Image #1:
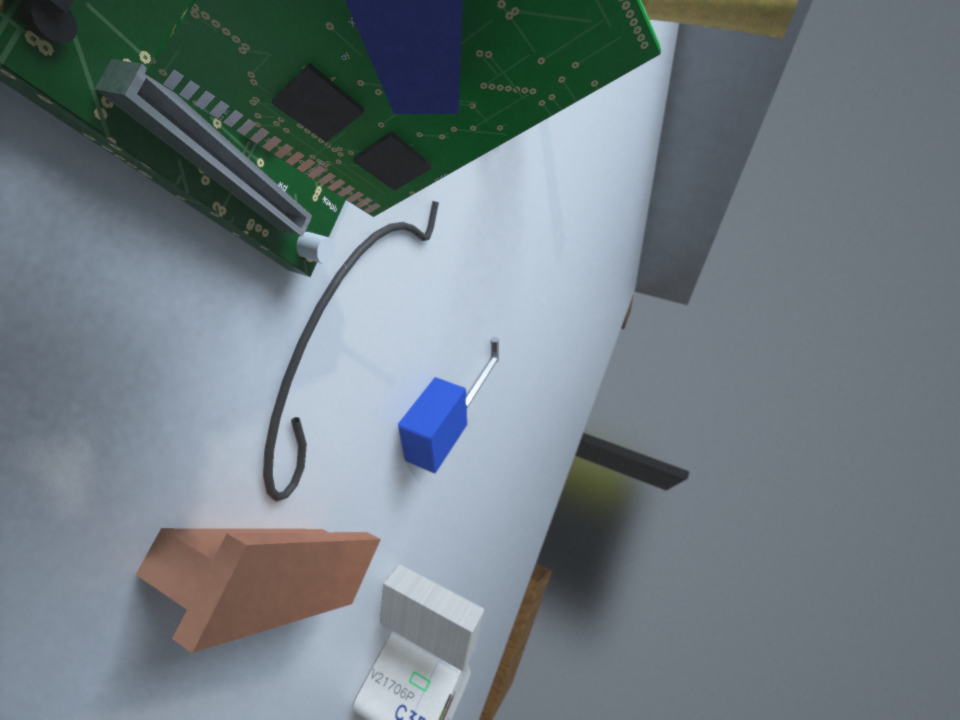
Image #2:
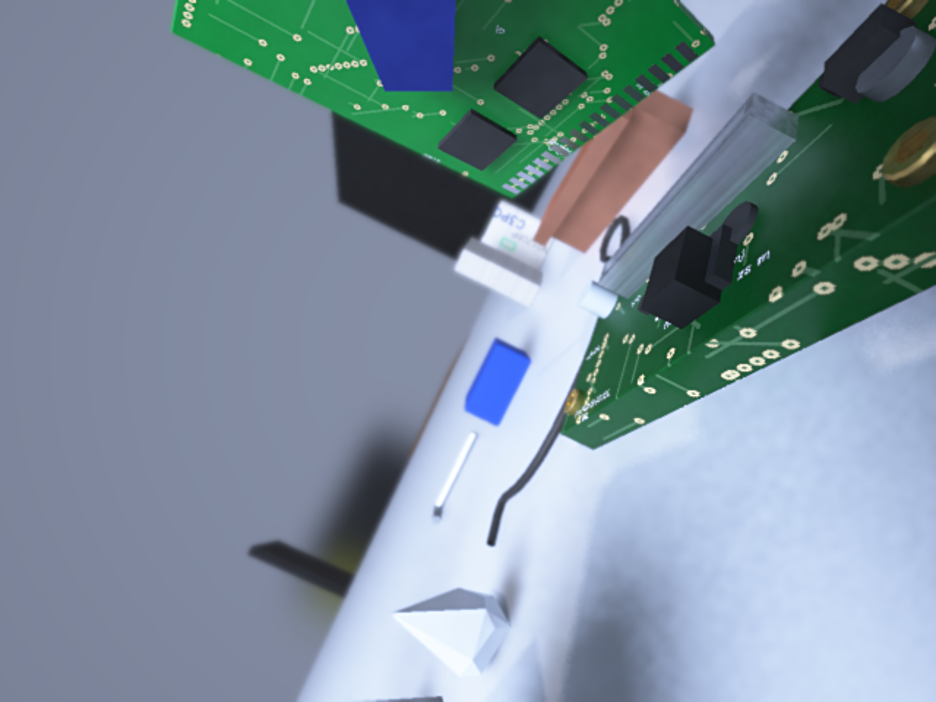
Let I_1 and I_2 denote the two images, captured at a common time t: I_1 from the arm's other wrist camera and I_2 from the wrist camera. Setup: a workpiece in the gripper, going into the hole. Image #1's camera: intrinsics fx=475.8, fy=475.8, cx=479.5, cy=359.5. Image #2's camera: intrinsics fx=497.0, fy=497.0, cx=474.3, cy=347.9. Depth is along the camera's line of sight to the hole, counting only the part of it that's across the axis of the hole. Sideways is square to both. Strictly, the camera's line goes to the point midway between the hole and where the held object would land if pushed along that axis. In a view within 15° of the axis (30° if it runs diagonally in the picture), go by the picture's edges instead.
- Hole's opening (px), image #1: [239, 169]
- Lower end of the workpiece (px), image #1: [280, 155]
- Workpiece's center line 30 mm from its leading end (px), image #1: [411, 48]
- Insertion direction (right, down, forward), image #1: [-0.90, -0.30, 0.33]
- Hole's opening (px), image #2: [659, 207]
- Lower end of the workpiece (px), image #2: [595, 132]
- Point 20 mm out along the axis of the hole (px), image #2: [555, 154]
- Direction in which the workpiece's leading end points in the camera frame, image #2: [0.80, 0.20, 0.57]
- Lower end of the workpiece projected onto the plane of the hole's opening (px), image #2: [685, 179]
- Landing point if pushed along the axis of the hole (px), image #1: [210, 140]
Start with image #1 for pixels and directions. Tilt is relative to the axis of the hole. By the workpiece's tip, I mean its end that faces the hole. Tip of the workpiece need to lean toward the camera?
Yes
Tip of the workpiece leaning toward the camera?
No
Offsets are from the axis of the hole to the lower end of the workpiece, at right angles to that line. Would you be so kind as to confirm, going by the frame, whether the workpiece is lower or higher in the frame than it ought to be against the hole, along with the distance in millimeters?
Higher, 4 mm
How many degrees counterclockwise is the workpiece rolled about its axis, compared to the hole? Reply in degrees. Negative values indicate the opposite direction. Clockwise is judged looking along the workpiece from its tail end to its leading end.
0
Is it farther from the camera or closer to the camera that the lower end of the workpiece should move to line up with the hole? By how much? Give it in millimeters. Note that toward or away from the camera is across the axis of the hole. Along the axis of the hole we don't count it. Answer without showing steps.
Farther, 6 mm
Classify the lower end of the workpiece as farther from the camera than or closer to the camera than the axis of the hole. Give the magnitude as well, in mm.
Closer, 6 mm
